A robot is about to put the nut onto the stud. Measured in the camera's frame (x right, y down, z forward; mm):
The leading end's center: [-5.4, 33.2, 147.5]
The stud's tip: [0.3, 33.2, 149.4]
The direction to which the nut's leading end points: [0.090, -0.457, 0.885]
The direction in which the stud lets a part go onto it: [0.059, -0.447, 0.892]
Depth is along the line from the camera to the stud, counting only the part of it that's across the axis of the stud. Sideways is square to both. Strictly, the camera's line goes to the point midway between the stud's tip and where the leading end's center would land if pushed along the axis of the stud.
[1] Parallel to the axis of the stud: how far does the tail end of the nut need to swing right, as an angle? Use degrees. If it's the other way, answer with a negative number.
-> 2
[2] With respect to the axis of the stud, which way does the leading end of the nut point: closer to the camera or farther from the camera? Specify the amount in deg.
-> 1° closer
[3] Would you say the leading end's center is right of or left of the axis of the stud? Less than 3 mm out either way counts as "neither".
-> left
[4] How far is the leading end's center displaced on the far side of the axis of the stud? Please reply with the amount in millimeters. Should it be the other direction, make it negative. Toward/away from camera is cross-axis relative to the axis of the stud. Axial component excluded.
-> -0.4
